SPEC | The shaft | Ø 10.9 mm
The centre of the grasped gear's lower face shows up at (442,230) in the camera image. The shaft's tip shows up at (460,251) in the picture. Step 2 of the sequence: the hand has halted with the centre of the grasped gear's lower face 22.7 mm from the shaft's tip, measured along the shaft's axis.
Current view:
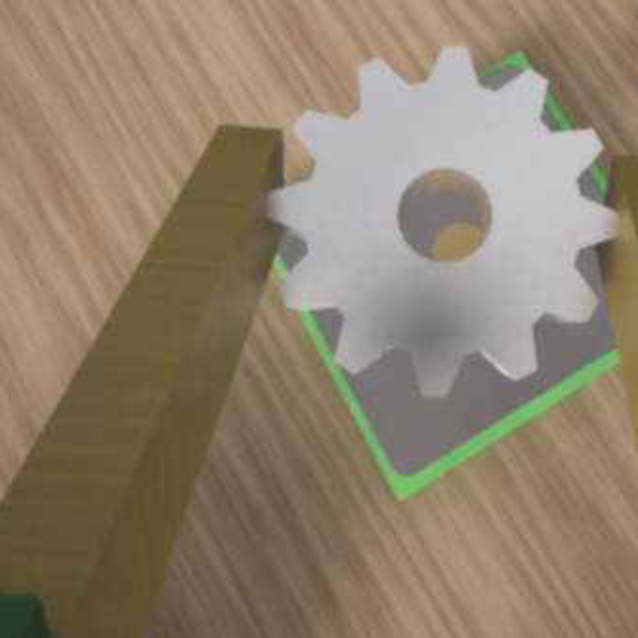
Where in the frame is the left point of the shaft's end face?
(432,251)

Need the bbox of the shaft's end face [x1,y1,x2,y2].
[432, 223, 488, 279]

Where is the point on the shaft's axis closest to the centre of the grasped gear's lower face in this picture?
(442,231)

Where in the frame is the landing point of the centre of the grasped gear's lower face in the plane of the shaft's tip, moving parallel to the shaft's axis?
(460,250)

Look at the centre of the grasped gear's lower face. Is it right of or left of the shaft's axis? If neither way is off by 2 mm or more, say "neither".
neither

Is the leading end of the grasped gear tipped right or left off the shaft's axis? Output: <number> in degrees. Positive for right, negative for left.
-10

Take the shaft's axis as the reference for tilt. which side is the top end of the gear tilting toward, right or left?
right

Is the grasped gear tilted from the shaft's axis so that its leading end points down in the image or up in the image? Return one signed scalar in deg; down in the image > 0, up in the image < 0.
-3

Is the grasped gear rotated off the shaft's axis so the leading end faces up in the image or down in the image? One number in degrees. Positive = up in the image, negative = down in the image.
3
